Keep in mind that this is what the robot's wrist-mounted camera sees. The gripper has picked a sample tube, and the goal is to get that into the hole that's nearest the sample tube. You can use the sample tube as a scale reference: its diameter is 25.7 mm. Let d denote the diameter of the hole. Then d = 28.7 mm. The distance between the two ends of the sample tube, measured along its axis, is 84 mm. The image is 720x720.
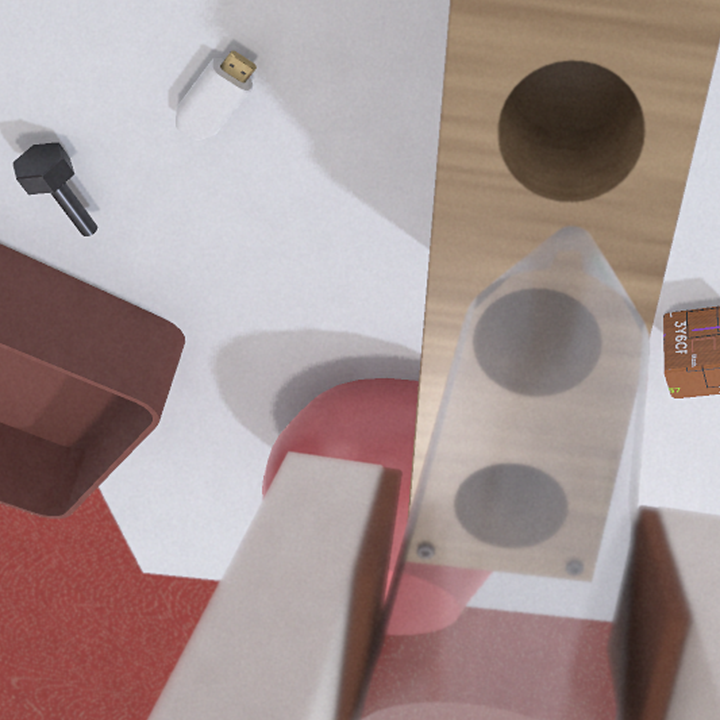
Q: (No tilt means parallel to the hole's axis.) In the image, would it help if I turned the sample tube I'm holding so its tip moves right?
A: No
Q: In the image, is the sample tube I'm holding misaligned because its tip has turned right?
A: Yes
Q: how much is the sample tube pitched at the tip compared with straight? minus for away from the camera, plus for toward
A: +8.9°
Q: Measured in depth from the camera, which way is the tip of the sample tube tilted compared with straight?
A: Toward the camera
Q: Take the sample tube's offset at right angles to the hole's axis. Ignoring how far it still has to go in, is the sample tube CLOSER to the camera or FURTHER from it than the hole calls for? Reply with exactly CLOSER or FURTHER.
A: CLOSER
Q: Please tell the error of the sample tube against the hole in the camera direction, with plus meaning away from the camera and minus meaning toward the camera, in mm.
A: -2.5 mm
